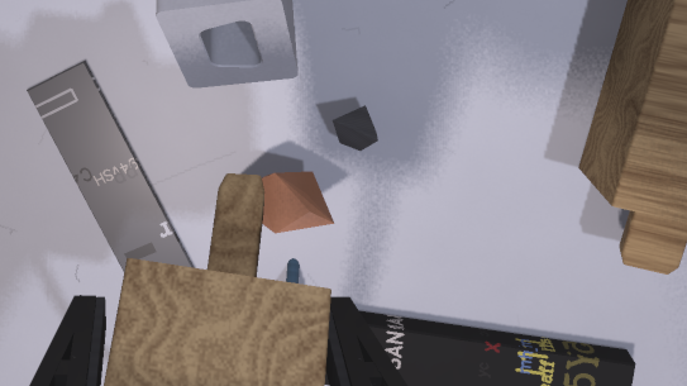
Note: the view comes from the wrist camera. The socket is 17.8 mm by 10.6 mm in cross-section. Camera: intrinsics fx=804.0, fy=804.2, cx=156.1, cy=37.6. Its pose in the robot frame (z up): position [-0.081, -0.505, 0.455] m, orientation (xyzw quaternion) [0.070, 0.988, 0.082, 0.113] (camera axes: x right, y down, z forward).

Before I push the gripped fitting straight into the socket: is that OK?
No. Tilt the gripped fitting's rear end 9 degrees to the right and 4 degrees nearer to the camera, pivoting on its leading end. Turn it 9 degrees anticlockwise, as seen from its rear end. Shift the gripped fitting 1.7 mm to the left and 4.8 mm nearer to the camera. Then slide it straight in.

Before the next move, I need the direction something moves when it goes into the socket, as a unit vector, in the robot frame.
[0.00, -0.75, -0.66]

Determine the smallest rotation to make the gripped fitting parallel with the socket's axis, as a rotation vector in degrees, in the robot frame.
[3, -6, 7]
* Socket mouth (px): [230, 47]
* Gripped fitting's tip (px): [243, 183]
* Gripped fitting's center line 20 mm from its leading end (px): [230, 289]
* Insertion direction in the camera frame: [0.02, -0.85, 0.53]
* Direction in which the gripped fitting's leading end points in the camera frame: [0.17, -0.88, 0.44]
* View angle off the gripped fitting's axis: 73 degrees
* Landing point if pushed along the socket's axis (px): [239, 58]
